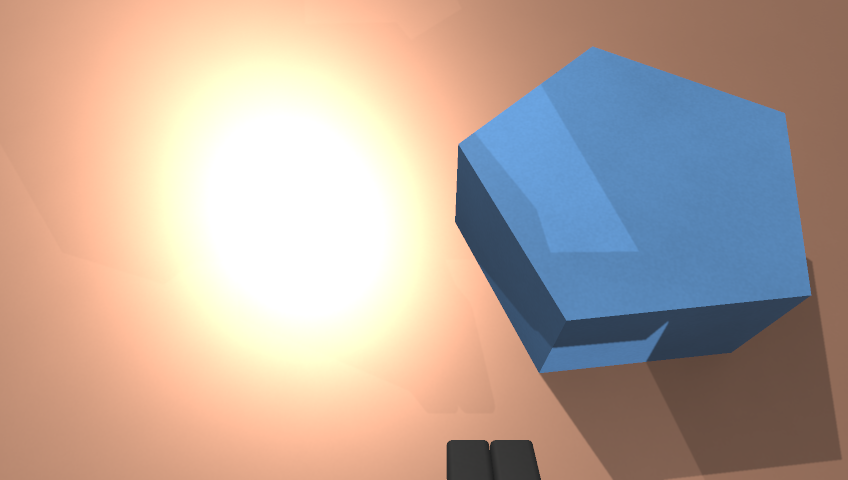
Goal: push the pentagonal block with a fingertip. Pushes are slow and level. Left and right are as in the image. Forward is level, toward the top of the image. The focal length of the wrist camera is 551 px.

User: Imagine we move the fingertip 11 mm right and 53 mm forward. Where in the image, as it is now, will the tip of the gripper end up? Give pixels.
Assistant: (520, 241)

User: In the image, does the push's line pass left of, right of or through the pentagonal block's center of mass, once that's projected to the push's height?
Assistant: Left of it

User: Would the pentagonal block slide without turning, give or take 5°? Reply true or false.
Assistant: false
